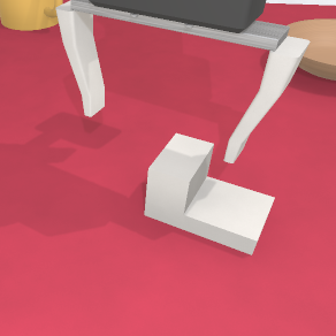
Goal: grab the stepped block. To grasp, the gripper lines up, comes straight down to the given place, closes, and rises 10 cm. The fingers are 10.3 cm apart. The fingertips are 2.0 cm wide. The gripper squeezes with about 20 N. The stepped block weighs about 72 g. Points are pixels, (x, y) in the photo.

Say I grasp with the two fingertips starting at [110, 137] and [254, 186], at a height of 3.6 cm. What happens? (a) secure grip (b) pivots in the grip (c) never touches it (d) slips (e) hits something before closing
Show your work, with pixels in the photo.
Way in: clear.
The fingers overlap it by 0.5 cm from their tips.
Width at the pads: 2.7 cm
Once gripped, the pads press on it head-on.
Weight: about 72 g
Center of mass: [196, 191], 1.3 cm horizontally from the middle of where it's gripped
The pads can hold that.
Answer: a
